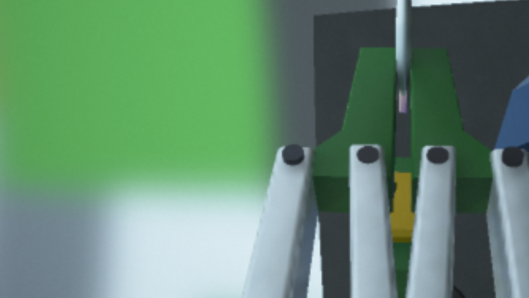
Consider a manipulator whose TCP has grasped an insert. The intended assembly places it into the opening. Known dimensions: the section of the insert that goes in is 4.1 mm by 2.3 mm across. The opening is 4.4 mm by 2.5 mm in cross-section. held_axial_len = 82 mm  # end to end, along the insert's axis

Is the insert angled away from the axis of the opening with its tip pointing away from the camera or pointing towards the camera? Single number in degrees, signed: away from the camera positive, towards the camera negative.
1
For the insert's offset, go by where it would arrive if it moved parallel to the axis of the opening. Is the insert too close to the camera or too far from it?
Too far
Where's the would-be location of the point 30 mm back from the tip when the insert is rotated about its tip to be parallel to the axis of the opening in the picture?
[399, 11]
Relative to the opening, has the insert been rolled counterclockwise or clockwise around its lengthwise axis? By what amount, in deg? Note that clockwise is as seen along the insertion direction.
Can't tell exactly from this view: somewhere between 26° clockwise and 11° counterclockwise. I'd look again from closer, or from another side.
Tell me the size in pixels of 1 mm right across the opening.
3.3
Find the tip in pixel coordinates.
[403, 108]
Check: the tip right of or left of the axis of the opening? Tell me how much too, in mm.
right, 4.2 mm
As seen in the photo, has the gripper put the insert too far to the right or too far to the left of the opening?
It has put it too far to the right.
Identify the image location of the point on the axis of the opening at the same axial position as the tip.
[387, 116]
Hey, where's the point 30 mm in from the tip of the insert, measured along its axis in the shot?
[404, 12]
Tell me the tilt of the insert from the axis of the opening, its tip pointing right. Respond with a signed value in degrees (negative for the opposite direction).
-2
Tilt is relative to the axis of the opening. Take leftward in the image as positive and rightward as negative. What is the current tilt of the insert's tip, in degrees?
2°
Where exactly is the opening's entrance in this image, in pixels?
[392, 186]
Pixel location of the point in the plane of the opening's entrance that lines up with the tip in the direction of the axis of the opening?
[406, 178]
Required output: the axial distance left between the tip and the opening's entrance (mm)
27.4 mm
